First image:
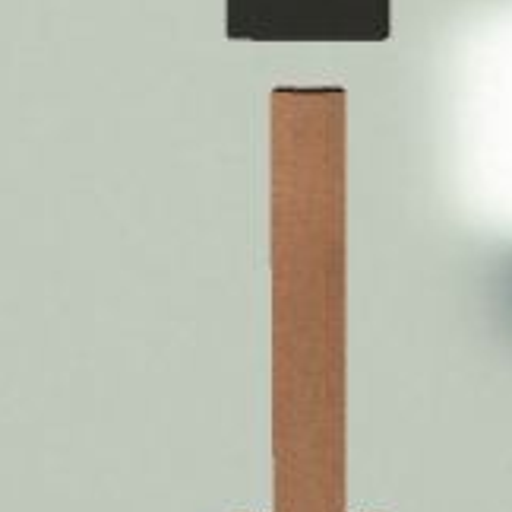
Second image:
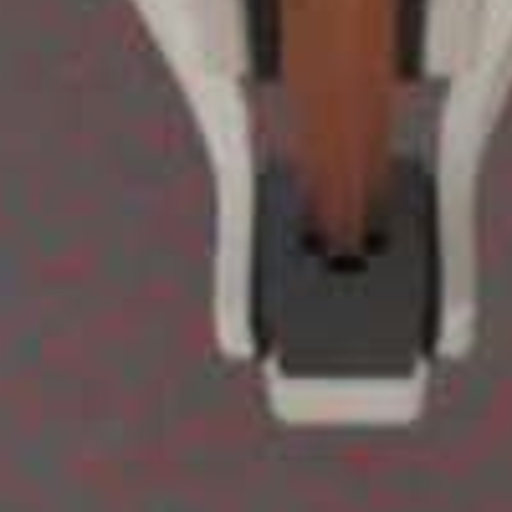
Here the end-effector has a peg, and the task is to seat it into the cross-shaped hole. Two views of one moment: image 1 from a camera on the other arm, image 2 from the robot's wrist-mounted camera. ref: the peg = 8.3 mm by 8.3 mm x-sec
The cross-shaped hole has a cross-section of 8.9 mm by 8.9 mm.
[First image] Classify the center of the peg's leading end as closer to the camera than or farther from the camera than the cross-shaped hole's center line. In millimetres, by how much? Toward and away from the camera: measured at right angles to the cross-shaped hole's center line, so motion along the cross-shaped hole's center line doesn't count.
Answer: 0.0 mm
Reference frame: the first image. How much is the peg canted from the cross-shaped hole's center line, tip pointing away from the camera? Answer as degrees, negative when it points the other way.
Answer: 0
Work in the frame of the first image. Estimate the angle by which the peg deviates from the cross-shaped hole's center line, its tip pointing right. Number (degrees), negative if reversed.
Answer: 0
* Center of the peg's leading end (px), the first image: (308, 87)
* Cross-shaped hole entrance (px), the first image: (308, 39)
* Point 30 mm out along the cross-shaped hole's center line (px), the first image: (309, 307)
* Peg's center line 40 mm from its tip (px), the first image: (309, 433)
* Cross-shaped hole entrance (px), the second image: (344, 231)
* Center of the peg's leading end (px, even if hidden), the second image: (344, 217)
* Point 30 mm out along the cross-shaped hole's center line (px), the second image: (341, 137)
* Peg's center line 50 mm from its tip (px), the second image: (338, 28)
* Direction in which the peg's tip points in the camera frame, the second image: [0.02, 0.37, 0.93]
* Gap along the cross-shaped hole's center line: 5.2 mm
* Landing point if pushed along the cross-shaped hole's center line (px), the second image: (344, 231)
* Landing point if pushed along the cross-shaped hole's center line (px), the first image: (308, 39)
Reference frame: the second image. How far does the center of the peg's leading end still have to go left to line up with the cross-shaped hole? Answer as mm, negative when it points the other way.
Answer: 0.0
